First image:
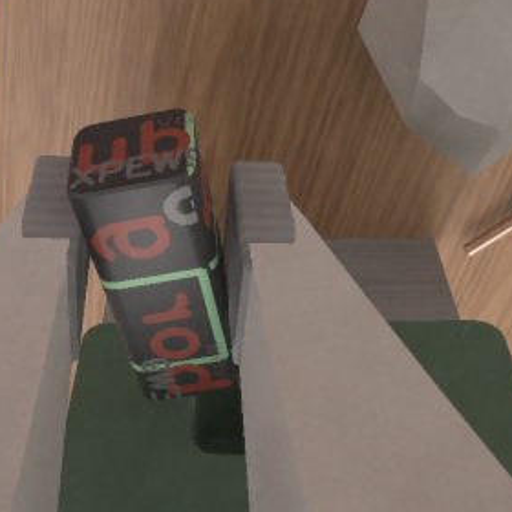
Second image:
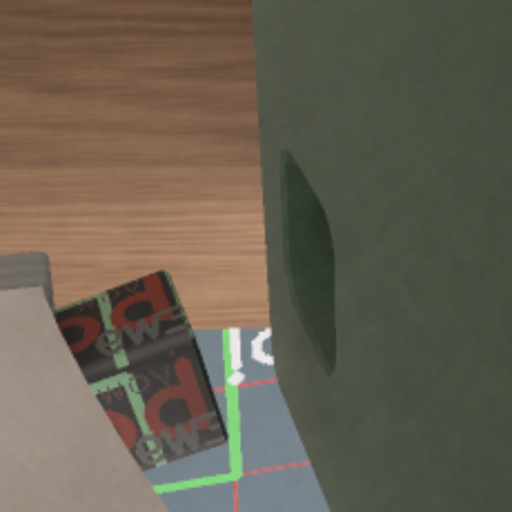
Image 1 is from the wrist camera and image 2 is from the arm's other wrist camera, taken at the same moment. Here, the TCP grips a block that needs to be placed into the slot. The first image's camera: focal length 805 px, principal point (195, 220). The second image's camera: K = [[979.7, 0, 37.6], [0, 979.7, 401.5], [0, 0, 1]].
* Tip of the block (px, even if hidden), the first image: (193, 355)
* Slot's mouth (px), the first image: (248, 404)
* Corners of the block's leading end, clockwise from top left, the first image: (146, 327), (237, 312), (244, 386), (145, 402)
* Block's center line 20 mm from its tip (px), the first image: (167, 272)
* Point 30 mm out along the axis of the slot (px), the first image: (248, 280)
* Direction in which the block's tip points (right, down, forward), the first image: [0.19, 0.75, 0.63]
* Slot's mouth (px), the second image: (306, 262)
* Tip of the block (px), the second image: (198, 353)
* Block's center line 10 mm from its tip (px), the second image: (119, 381)
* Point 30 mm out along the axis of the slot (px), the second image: (47, 314)
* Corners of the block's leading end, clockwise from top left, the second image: (165, 264), (195, 335), (231, 446), (200, 368)
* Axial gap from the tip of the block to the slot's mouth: 13 mm
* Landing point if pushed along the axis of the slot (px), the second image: (309, 331)
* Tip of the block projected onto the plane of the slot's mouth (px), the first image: (196, 406)
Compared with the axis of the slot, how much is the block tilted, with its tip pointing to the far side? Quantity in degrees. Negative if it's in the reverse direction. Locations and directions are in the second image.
-3
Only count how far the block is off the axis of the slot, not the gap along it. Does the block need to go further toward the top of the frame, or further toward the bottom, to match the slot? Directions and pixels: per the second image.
Further toward the top
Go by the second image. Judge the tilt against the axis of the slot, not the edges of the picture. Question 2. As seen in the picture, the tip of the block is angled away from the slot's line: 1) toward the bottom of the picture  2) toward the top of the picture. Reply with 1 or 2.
2
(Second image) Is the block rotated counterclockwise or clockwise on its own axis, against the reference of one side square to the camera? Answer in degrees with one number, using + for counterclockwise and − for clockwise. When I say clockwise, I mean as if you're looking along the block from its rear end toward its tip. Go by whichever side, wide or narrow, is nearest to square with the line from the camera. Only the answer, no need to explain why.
-35
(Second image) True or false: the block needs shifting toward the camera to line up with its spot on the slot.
True
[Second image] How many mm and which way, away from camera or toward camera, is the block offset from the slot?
5 mm away from the camera.
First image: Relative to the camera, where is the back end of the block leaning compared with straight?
Toward the camera
